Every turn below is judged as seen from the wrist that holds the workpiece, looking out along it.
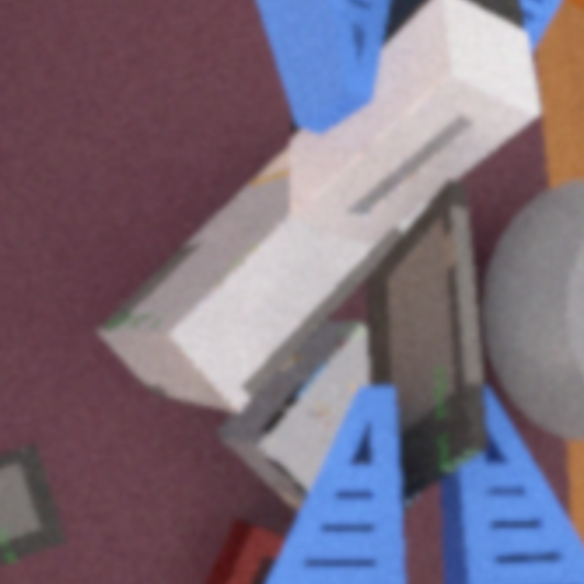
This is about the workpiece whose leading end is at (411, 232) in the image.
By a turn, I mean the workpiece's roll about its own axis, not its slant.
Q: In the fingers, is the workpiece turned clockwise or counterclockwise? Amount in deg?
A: clockwise, 20 degrees
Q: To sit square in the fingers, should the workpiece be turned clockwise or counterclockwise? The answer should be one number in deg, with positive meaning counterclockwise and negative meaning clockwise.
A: +20
